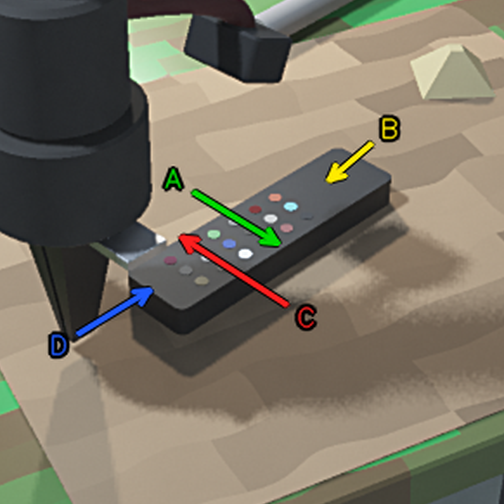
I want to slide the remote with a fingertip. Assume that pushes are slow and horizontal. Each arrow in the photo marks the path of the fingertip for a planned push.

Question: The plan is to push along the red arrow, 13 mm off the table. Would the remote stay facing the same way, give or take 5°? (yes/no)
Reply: no
